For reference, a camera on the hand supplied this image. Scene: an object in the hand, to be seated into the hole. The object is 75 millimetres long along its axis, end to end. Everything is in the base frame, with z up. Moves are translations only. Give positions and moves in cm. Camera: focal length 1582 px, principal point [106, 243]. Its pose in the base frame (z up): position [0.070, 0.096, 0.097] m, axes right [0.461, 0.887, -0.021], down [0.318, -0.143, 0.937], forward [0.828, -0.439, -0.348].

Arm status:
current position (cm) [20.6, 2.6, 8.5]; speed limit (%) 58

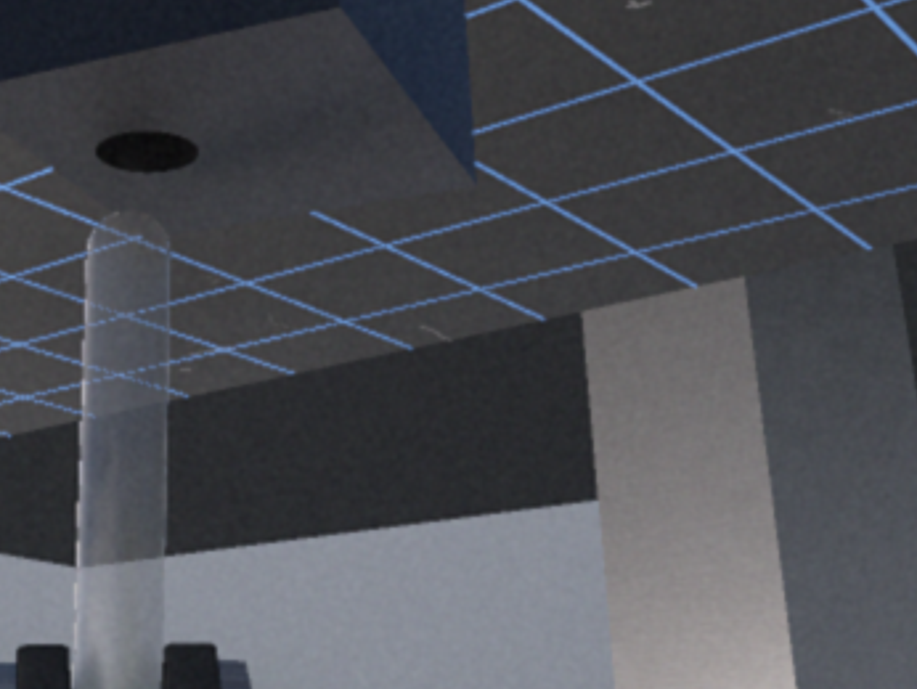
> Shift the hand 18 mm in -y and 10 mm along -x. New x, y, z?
[19.6, 0.8, 8.5]
